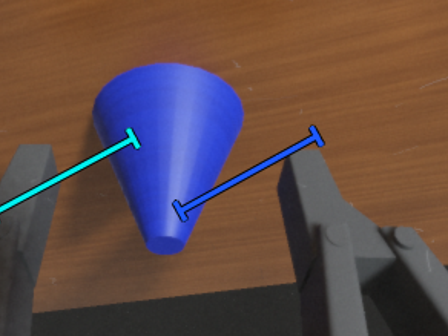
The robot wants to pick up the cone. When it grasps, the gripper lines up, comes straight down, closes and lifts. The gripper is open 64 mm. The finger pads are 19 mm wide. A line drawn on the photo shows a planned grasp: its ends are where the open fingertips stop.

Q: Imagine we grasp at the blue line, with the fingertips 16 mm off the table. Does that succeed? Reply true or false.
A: false
